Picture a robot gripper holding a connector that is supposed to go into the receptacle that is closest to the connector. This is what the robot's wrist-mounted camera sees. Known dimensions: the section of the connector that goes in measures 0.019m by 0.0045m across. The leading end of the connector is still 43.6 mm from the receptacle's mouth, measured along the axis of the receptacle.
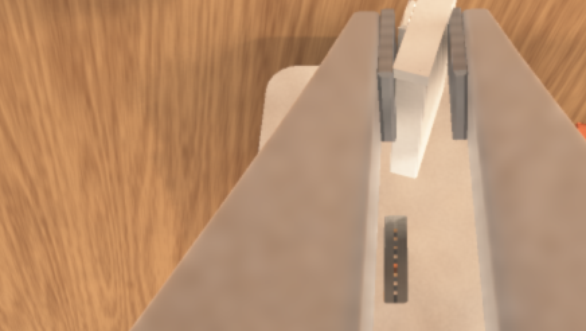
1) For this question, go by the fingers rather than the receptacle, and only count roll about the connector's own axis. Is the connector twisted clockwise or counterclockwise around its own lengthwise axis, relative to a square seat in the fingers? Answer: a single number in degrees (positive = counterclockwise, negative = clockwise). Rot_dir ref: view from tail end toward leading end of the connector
-16
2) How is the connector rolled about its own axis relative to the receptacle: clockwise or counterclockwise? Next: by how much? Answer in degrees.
16 deg clockwise
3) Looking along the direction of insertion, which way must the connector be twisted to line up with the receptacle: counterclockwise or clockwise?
counterclockwise
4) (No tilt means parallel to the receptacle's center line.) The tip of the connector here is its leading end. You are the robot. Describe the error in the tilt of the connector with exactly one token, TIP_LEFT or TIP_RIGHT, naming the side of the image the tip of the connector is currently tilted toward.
TIP_LEFT
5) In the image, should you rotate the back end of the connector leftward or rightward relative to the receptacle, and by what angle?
Leftward, 2°
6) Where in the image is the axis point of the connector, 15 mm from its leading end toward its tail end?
[423, 74]
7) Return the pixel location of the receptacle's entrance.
[395, 257]
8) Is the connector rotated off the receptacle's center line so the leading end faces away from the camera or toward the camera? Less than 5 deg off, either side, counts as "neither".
neither
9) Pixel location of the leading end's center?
[417, 128]
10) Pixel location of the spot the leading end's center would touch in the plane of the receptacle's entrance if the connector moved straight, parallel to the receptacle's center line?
[413, 244]
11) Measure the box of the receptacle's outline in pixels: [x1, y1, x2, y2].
[383, 215, 408, 303]
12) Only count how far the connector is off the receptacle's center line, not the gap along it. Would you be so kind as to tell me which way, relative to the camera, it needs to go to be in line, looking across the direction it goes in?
Toward the camera
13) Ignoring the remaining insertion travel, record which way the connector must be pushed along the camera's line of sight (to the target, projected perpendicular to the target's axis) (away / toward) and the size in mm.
Toward, 2.9 mm
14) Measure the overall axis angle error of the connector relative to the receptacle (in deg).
2
